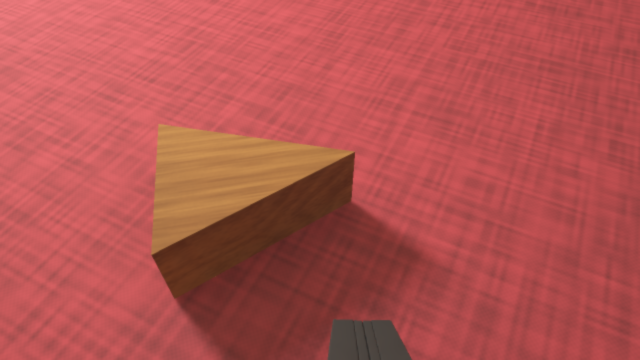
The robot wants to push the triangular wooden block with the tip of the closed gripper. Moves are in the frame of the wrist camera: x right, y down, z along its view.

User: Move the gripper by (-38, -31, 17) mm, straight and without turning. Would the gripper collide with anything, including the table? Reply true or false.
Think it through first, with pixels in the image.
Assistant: Path of the gripper's tip: (361, 357) to (234, 237)
Height above the table: 9 mm to 17 mm
After 43 mm, a finger hits the triangular wooden block at (228, 222).
Answer: true
